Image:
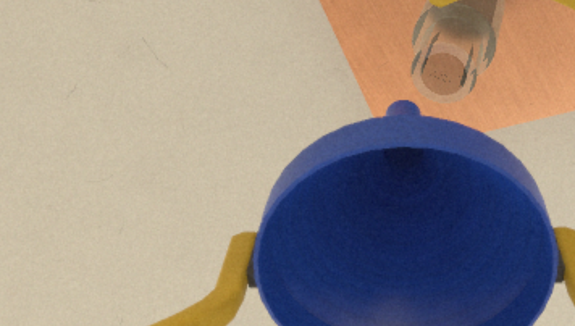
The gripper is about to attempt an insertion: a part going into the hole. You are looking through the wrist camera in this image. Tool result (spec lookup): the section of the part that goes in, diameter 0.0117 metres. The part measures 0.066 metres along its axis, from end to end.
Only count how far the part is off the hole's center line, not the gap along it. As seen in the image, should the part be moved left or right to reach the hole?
Right
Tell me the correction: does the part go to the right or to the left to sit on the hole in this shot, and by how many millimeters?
To the right, 6 millimeters
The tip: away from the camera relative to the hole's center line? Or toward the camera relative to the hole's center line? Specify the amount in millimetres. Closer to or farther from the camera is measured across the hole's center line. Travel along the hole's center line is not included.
Away, 7 mm
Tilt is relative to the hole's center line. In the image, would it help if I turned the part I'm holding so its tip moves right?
Yes
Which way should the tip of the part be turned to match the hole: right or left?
Right
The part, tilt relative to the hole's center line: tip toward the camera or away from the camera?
Away
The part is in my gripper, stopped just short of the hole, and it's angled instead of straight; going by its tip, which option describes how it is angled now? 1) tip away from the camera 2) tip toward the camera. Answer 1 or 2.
1
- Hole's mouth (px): [443, 74]
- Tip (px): [403, 116]
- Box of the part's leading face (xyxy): [385, 99, 421, 132]
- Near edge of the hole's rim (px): [450, 54]
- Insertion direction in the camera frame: [0.20, -0.63, 0.75]
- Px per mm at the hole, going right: 3.6
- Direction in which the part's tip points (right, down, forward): [0.00, -0.59, 0.81]
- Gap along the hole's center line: 16 mm
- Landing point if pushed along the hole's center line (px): [414, 86]
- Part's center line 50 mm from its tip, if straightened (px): [356, 237]
